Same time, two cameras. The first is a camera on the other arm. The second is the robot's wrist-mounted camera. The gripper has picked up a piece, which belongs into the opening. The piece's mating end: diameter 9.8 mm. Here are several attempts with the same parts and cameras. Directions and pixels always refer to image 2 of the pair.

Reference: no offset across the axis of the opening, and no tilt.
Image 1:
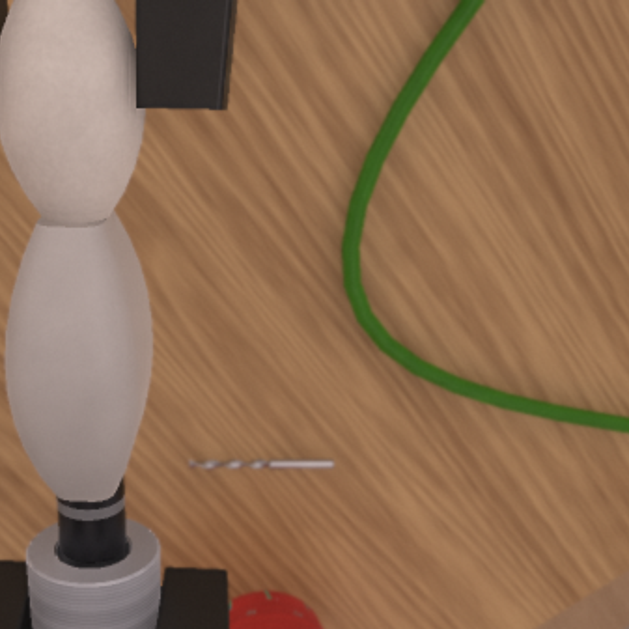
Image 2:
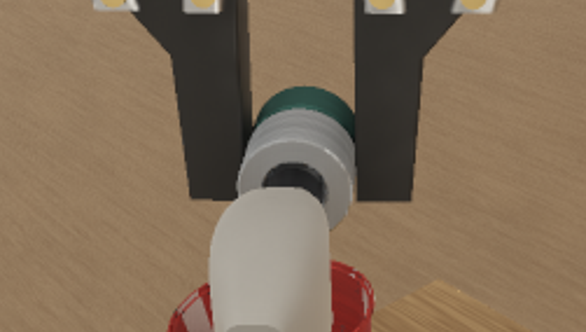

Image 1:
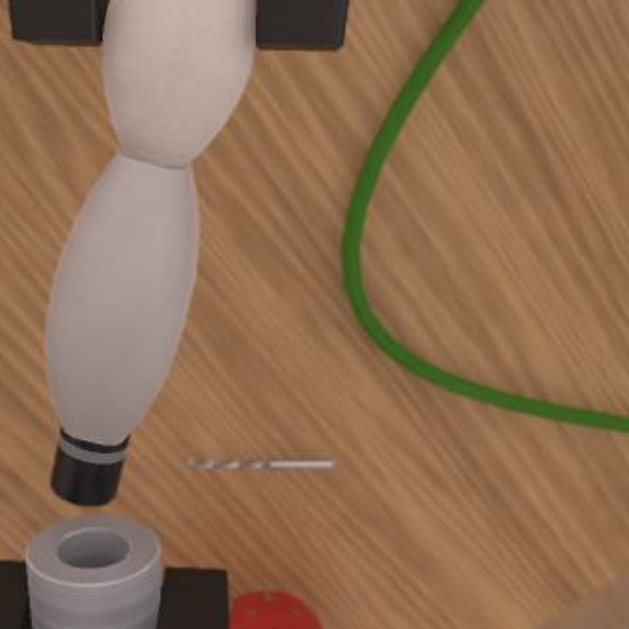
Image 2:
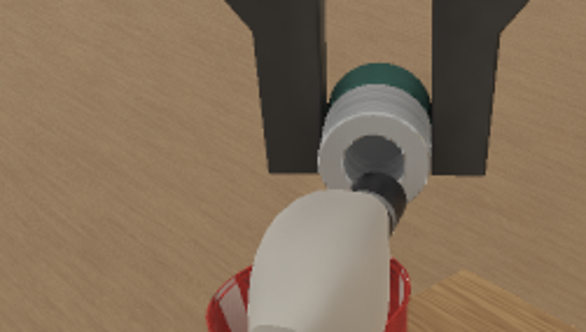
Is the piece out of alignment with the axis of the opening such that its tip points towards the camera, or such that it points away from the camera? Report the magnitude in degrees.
towards, 2 deg
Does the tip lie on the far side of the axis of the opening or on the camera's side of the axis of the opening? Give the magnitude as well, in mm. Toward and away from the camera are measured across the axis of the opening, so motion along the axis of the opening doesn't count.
far side, 1.3 mm
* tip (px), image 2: (379, 196)
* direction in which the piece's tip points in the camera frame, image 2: [0.27, -0.50, 0.83]

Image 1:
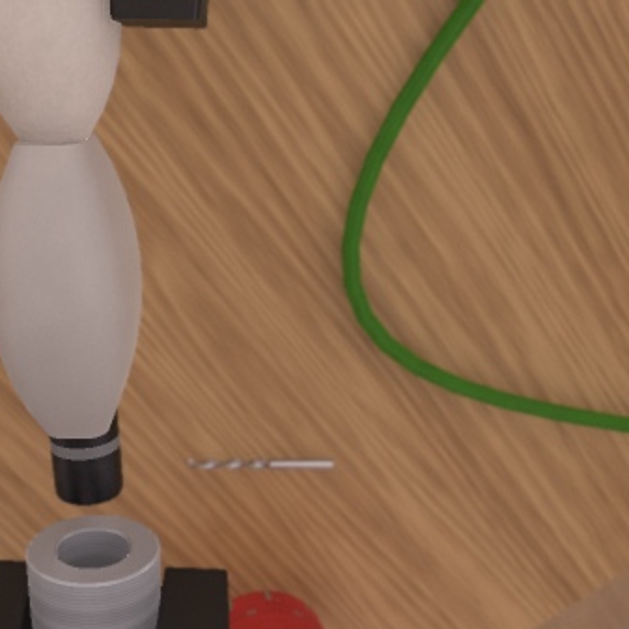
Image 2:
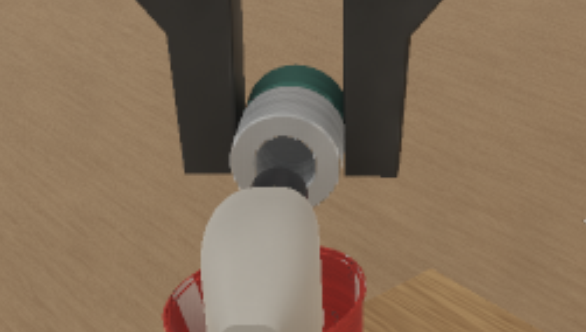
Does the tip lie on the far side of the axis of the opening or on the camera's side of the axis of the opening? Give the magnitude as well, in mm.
0.0 mm
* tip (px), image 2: (279, 191)
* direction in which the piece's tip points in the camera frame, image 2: [-0.01, -0.51, 0.86]
